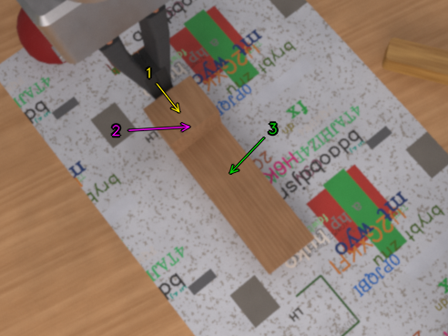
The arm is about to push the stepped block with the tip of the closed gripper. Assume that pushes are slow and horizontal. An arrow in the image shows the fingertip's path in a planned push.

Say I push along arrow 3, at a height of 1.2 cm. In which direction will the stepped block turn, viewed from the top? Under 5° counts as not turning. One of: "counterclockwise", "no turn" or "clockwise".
clockwise
